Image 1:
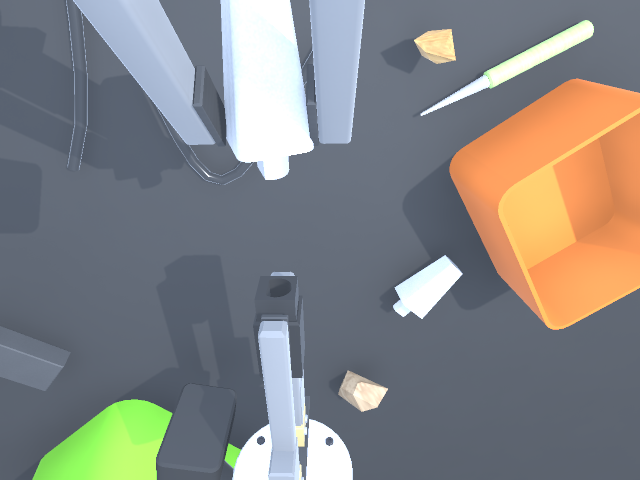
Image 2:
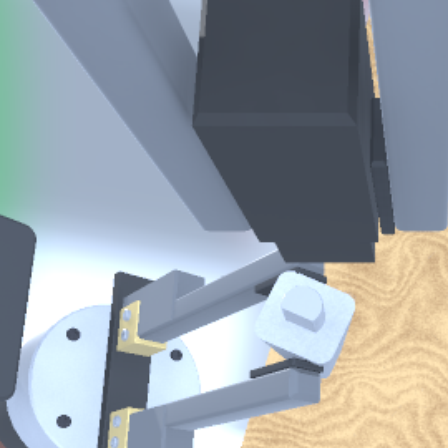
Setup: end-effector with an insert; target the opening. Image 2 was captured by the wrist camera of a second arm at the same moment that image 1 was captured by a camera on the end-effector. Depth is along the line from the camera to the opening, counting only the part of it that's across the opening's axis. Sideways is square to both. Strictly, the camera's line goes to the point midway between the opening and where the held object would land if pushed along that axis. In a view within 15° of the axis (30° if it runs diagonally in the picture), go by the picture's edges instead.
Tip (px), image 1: (271, 172)
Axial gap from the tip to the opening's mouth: 5.6 cm
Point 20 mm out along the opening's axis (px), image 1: (273, 245)
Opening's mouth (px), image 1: (276, 287)
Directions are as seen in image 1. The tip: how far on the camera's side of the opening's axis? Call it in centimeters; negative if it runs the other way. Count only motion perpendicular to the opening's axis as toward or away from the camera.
1.6
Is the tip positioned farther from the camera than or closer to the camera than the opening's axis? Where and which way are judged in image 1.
Closer
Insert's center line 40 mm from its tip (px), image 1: (256, 21)
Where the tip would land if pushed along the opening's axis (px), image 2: (243, 199)
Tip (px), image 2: (302, 304)
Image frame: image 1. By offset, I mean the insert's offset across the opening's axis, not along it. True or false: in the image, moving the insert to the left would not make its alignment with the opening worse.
True
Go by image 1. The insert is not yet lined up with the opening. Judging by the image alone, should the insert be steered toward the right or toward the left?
Toward the left
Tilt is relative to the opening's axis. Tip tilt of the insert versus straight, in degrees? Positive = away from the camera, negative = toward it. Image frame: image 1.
+5°
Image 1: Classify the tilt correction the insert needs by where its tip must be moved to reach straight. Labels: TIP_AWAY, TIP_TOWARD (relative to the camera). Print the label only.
TIP_TOWARD
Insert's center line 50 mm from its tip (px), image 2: (316, 355)
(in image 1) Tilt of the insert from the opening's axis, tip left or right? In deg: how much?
Right, 1°
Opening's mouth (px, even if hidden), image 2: (331, 221)
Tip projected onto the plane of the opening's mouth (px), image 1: (283, 314)
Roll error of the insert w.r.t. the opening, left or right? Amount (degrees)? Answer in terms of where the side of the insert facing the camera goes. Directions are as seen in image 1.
Right, 23°
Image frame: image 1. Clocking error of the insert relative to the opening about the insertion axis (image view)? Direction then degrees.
CCW 23 deg
